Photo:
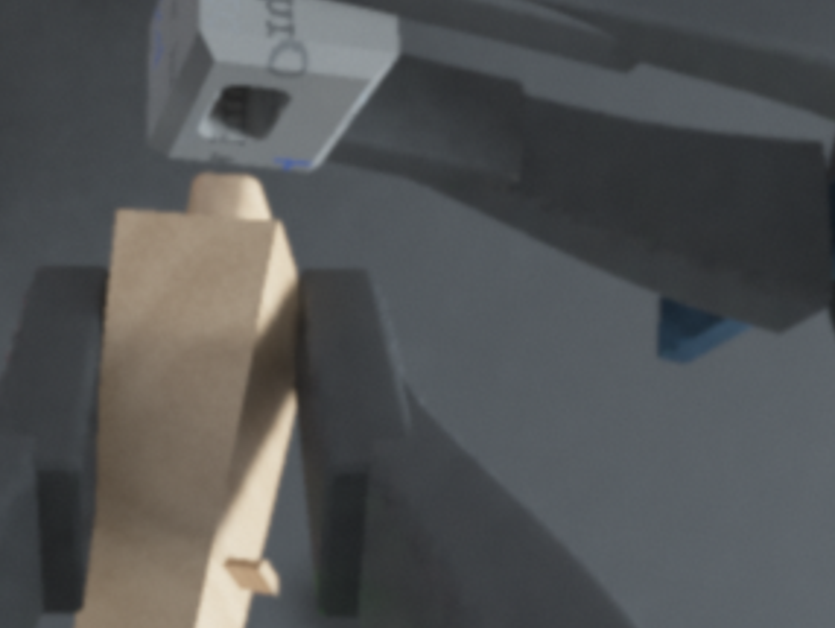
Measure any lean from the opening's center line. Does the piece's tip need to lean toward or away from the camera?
It needs to lean toward the camera.

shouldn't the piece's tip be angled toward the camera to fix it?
yes

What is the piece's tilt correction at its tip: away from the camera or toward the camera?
The tip needs 3° toward the camera.

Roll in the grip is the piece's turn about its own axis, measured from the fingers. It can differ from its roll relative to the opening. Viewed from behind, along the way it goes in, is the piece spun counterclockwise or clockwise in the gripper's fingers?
counterclockwise

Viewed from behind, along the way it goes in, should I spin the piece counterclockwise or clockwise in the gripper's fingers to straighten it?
clockwise

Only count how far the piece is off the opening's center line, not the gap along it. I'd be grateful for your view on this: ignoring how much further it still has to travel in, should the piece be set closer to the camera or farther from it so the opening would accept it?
farther

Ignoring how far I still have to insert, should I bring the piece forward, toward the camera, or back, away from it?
I should bring it back.

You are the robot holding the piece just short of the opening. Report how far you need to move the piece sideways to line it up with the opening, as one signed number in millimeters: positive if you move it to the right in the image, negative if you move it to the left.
+0.9 mm

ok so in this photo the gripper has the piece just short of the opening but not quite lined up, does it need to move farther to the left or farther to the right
farther to the right

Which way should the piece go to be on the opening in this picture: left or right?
right

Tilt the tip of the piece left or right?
Left

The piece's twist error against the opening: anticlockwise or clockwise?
The twist error is anticlockwise.
